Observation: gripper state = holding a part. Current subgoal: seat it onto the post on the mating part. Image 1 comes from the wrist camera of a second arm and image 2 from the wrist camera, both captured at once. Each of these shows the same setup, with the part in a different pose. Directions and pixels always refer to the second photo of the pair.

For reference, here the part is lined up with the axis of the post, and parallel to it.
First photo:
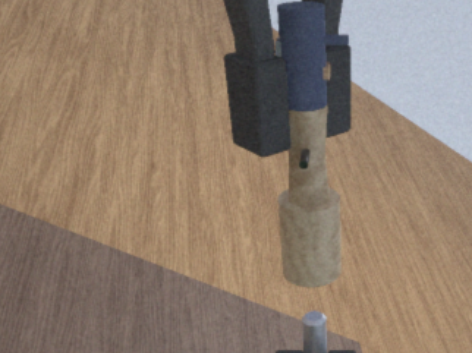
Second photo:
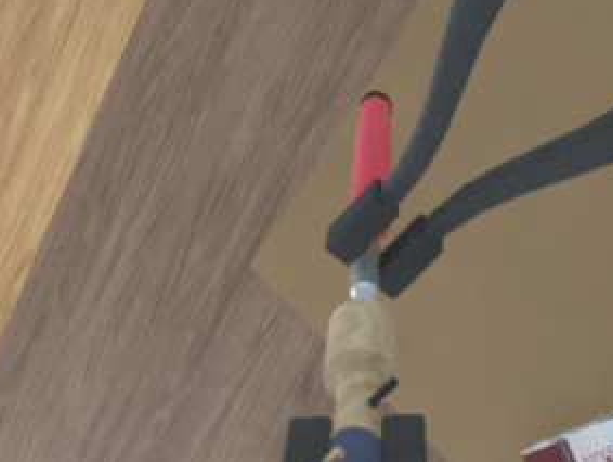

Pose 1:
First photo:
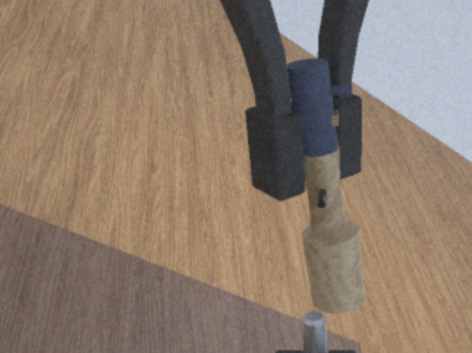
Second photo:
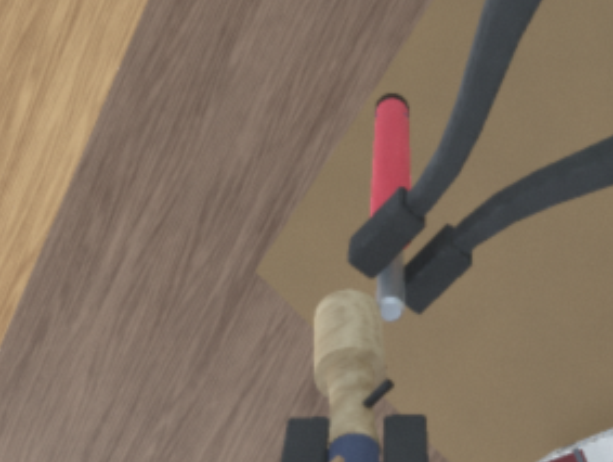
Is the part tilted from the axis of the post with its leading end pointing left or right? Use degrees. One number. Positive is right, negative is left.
-4.1
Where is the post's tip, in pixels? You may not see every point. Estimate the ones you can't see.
[390, 311]
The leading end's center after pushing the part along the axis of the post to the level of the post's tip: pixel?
[348, 314]
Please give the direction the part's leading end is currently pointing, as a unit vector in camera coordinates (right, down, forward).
[-0.10, -0.56, 0.82]
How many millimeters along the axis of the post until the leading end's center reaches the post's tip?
0.7 mm

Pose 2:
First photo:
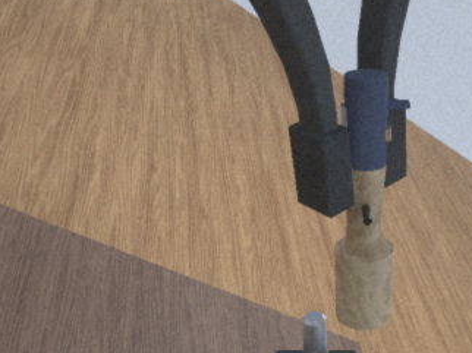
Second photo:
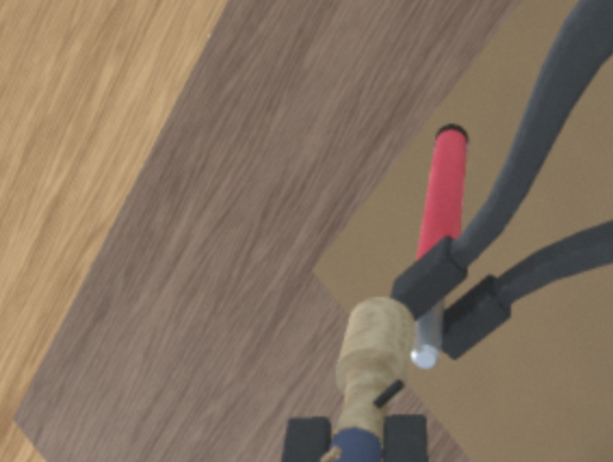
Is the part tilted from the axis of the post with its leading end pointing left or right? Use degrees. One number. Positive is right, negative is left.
0.0
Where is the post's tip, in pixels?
[425, 359]
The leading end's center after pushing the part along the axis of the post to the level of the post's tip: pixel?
[382, 324]
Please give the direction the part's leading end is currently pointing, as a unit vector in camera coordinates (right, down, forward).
[0.06, -0.50, 0.86]
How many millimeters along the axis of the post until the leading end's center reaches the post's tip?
0.1 mm

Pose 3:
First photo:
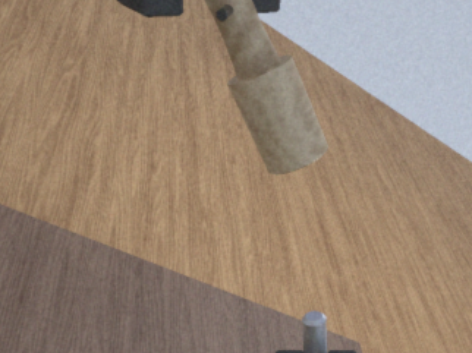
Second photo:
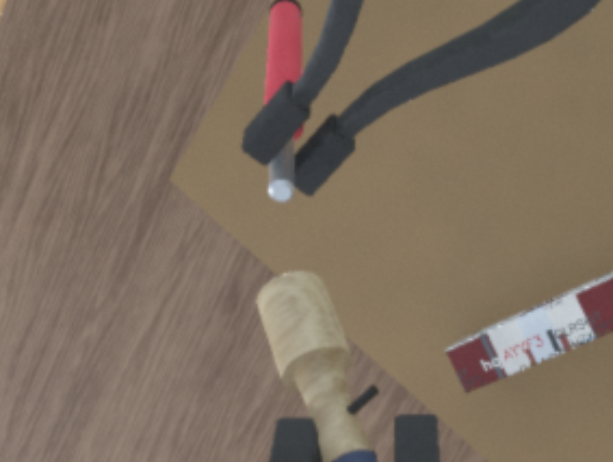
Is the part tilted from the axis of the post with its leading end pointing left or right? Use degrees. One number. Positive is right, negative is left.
-15.2
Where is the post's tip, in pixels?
[281, 193]
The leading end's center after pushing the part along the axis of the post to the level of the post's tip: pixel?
[291, 193]
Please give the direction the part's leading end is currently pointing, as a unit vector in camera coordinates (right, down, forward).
[-0.35, -0.73, 0.58]
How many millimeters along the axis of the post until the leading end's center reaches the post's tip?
35.4 mm

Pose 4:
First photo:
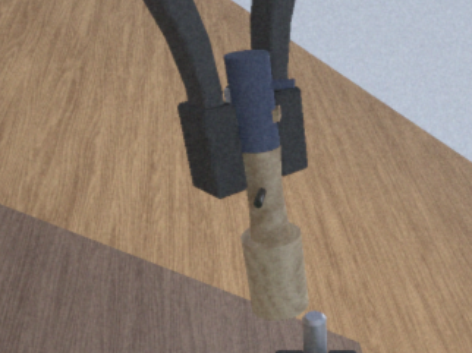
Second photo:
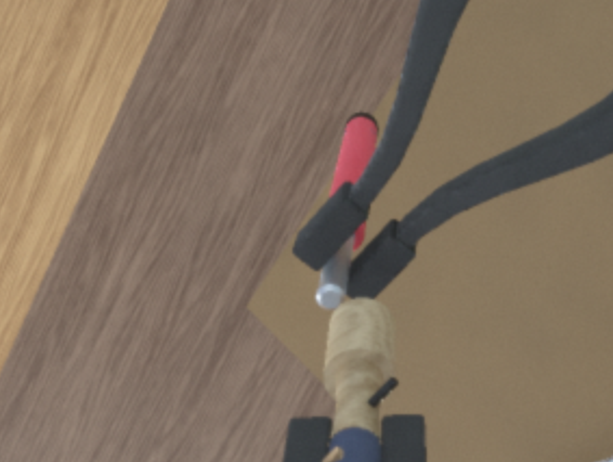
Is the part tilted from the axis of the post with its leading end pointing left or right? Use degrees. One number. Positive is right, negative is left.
-1.5
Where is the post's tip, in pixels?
[330, 299]
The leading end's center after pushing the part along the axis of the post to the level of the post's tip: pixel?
[363, 317]
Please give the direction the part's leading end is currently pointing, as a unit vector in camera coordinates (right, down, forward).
[-0.04, -0.50, 0.87]
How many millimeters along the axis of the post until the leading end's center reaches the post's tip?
3.4 mm
